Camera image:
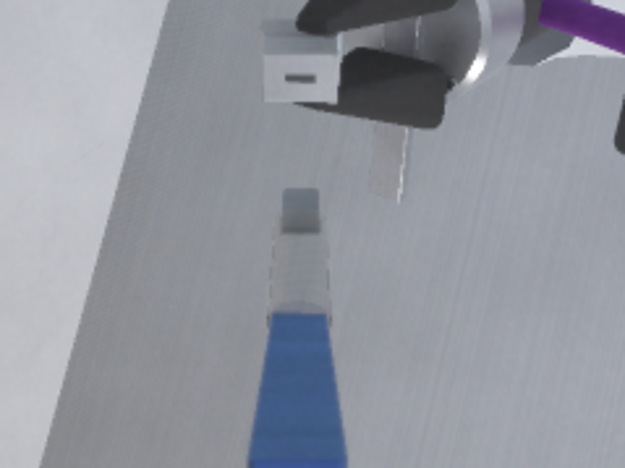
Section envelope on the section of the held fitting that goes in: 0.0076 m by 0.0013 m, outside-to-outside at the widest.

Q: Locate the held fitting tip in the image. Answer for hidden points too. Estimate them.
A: [301, 190]

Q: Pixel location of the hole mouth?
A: [300, 78]

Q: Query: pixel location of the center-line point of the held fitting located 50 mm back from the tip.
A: [299, 338]

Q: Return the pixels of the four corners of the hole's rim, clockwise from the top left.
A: [285, 74], [315, 75], [315, 82], [285, 81]

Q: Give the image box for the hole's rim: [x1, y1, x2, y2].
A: [285, 74, 315, 82]

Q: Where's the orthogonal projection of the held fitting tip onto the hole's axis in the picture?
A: [298, 184]

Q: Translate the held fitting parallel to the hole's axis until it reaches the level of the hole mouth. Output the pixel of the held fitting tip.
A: [302, 82]

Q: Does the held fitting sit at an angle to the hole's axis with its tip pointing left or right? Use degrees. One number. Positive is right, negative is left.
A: 0

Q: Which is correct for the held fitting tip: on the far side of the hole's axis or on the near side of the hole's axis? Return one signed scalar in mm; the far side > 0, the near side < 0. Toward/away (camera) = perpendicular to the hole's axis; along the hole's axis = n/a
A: 1

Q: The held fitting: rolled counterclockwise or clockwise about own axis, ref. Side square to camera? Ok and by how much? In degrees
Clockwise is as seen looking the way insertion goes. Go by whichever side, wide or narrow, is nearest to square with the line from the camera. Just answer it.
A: 0°

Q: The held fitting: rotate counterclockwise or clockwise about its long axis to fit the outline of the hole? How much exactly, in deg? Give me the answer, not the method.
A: 0°

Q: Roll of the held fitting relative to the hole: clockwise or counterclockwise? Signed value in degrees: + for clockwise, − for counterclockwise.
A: 0
